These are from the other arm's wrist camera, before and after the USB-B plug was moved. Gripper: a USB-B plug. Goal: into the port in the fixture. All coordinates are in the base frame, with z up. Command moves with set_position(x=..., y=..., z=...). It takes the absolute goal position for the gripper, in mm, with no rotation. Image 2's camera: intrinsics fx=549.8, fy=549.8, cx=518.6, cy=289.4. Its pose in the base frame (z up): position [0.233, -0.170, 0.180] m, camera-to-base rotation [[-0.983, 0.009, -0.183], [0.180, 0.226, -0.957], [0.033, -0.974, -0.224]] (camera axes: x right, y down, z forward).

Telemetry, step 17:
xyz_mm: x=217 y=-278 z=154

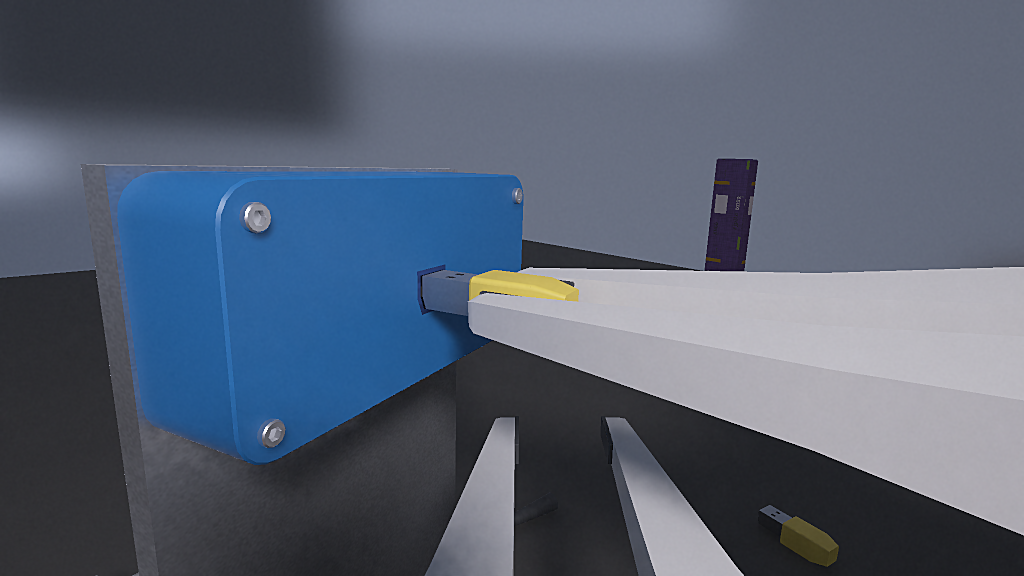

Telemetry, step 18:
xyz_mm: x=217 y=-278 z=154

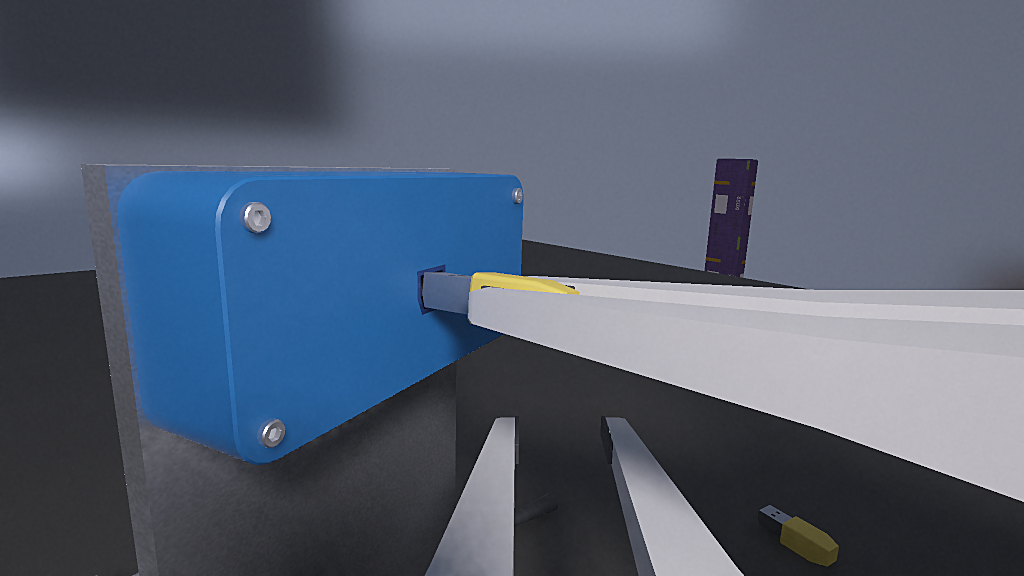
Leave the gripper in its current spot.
set_position(x=217, y=-278, z=154)
